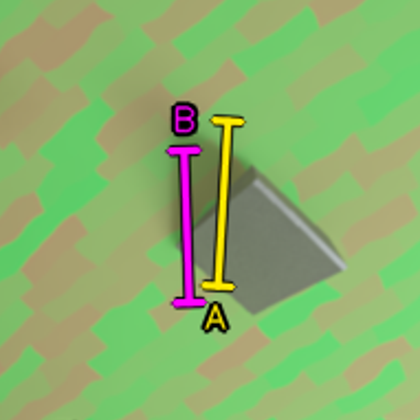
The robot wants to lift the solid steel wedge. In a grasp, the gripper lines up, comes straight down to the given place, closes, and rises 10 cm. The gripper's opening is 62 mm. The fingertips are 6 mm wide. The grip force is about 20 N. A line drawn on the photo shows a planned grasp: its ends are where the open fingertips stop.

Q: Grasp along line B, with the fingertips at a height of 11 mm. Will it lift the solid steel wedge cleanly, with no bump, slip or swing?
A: No
